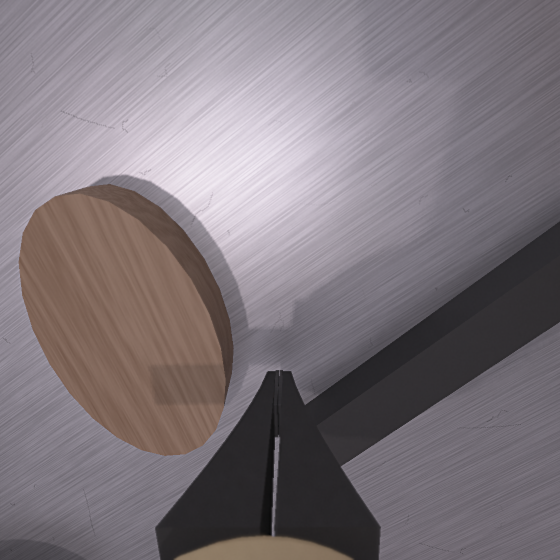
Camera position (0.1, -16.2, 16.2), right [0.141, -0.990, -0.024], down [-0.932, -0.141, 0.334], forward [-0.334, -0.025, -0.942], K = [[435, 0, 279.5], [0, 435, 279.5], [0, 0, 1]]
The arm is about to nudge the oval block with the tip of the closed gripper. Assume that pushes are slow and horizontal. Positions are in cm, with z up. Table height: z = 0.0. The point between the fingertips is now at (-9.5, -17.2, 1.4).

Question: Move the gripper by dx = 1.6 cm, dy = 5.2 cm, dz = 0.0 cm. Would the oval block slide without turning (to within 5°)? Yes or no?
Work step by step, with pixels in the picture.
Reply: The push goes from (279, 384) to (151, 330).
In the picture, it goes mostly left.
The center of mass is at (138, 324).
The push's line passes through the center of mass.
Pushing left, through the center of mass, slides it with almost no turn.
Answer: Yes
